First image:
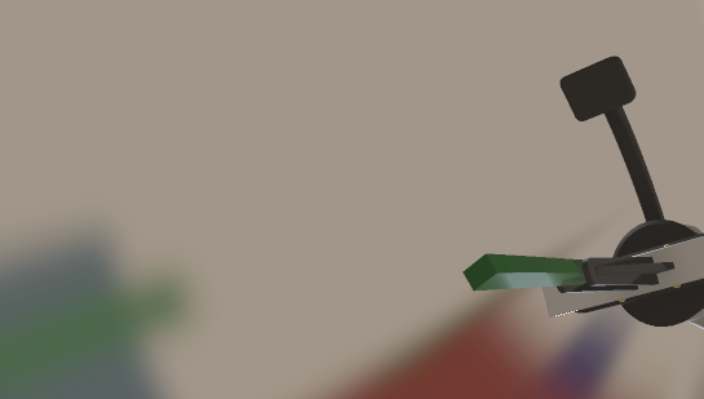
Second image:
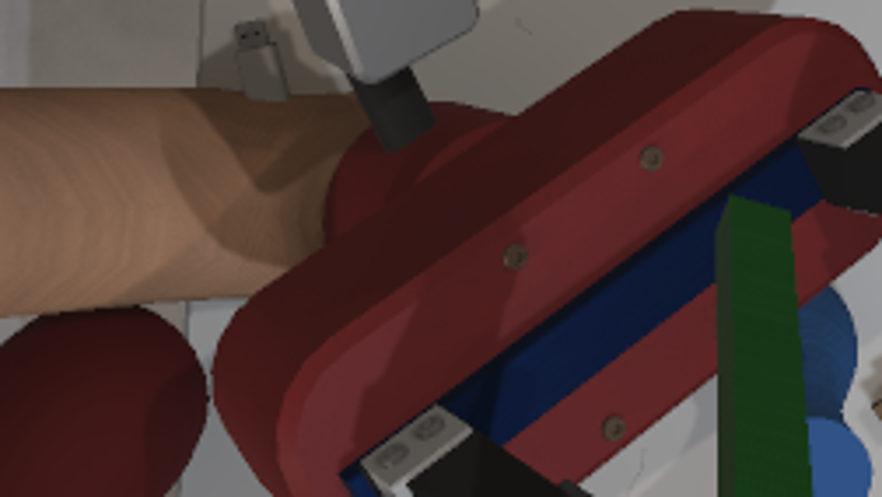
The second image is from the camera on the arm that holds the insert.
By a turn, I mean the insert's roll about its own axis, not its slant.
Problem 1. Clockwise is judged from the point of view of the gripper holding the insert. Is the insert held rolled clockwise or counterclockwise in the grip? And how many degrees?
19 degrees clockwise
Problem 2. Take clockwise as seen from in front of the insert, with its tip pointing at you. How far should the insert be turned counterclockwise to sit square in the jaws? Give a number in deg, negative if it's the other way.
-19
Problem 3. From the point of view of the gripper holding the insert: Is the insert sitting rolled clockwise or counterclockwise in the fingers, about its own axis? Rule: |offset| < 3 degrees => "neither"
clockwise
